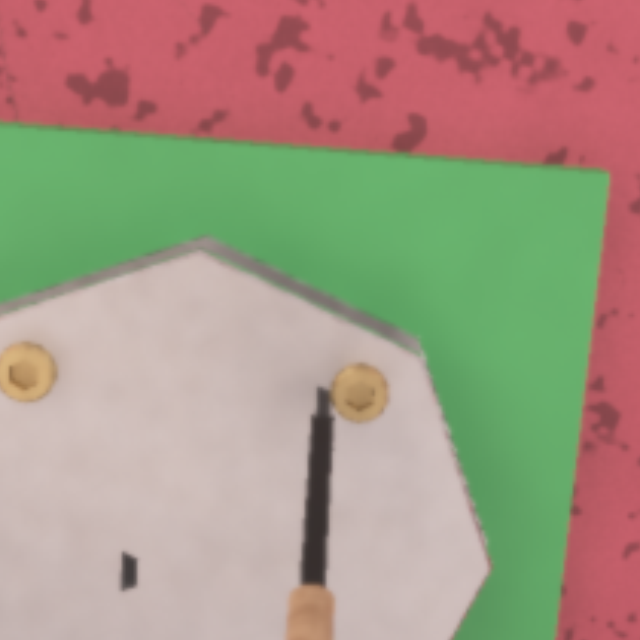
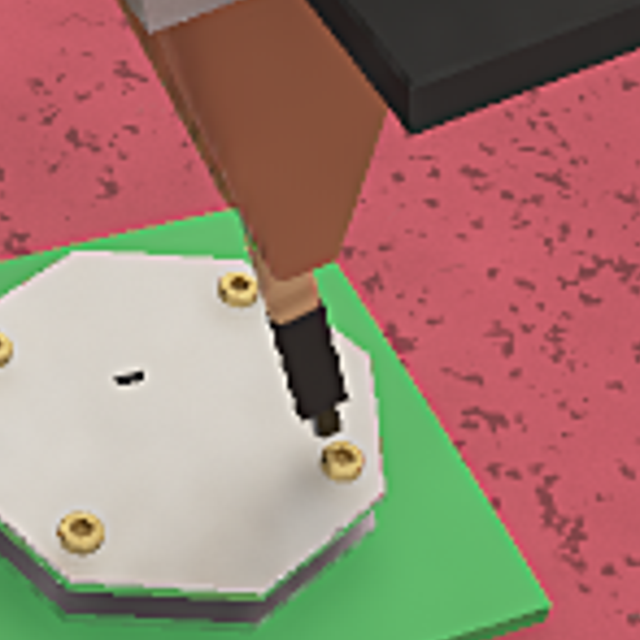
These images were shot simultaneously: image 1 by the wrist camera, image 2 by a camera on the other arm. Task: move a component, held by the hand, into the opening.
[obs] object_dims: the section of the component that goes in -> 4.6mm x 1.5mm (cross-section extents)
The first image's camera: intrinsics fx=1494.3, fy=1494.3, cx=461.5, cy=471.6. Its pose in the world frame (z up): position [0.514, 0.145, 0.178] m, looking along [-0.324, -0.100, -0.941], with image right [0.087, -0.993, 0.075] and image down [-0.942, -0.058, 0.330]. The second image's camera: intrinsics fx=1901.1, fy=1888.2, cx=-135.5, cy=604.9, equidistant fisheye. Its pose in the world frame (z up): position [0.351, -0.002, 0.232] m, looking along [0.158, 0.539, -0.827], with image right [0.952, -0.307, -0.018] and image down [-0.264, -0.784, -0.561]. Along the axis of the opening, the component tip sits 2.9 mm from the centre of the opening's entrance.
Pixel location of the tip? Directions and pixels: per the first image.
x=323, y=399
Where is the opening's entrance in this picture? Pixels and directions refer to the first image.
x=129, y=572
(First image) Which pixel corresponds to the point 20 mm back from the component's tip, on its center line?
x=316, y=518
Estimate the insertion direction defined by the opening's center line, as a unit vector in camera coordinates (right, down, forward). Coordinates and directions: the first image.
[-0.08, -0.33, 0.94]
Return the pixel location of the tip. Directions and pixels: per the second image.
x=330, y=433
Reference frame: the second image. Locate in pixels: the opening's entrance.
x=129, y=378
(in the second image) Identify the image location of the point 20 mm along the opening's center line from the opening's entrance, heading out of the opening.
x=142, y=288
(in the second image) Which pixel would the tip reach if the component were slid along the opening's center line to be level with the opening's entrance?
x=327, y=445
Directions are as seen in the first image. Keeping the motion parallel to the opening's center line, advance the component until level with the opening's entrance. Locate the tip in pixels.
x=324, y=392
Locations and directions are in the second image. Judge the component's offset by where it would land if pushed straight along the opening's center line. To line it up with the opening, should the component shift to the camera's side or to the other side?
the other side
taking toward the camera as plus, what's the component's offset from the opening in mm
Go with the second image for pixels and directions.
+5.0 mm
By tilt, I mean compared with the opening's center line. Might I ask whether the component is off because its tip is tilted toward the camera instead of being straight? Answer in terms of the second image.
No
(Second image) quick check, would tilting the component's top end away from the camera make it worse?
no
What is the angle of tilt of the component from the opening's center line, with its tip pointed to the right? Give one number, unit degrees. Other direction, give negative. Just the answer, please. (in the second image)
17
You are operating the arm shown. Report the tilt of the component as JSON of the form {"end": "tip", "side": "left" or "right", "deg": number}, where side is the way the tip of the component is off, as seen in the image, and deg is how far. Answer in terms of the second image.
{"end": "tip", "side": "right", "deg": 17}
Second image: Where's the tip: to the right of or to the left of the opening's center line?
right
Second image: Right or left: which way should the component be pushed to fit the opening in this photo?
It should be pushed to the left.
